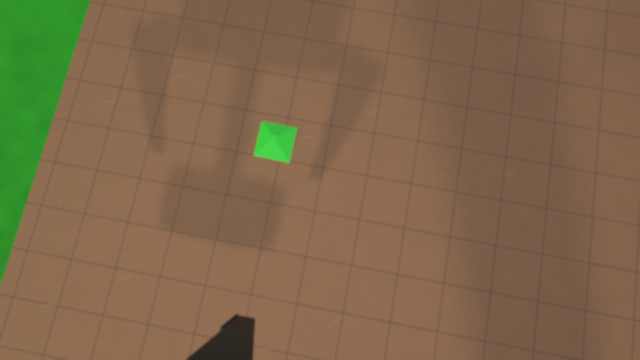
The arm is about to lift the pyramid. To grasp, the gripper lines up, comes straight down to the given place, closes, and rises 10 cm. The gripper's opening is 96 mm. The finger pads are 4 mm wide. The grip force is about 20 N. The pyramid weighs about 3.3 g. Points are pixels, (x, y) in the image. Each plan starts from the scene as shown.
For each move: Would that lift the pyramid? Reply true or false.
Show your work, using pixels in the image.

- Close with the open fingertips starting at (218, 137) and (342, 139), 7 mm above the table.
Way in: clear.
The fingers overlap it by 4 mm from their tips.
They meet a corner or a slope.
That's too steep for friction to hold.
Answer: false

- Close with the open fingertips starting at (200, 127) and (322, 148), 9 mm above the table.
Way in: clear.
The fingers overlap it by 3 mm from their tips.
They meet a corner or a slope.
That's too steep for friction to hold.
Answer: false
